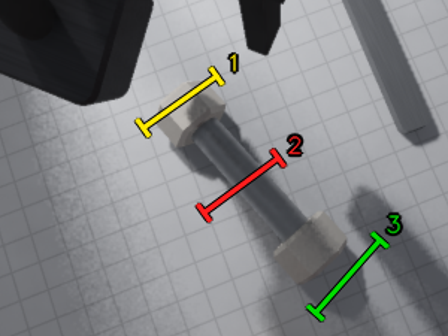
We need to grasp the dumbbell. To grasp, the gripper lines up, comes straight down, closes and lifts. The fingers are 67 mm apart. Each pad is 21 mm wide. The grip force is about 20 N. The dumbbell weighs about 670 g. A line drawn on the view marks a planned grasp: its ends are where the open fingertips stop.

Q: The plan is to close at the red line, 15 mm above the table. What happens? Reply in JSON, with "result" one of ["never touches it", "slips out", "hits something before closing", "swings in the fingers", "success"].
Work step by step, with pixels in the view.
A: Open fingertips: (203, 212) and (278, 158)
Way in: clear.
The fingers overlap it by 18 mm from their tips.
Width at the pads: 24 mm
Once gripped, the pads press on it head-on.
Weight: about 670 g
Center of mass: (249, 178), 0 mm horizontally from the middle of where it's gripped
The pads can hold that.
Answer: {"result": "success"}
